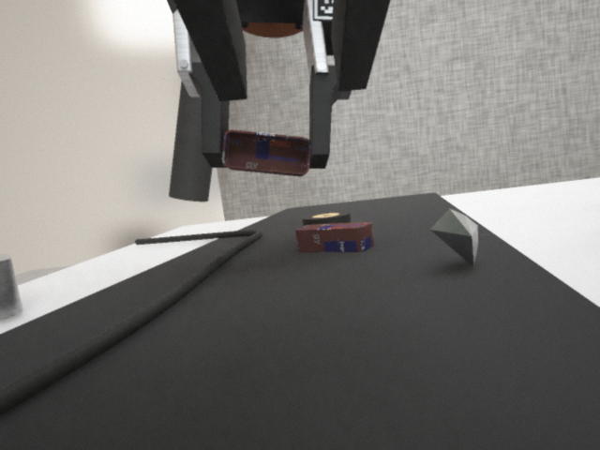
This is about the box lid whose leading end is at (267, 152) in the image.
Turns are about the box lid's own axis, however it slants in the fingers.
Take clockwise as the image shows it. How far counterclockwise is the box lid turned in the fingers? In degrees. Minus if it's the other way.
-5
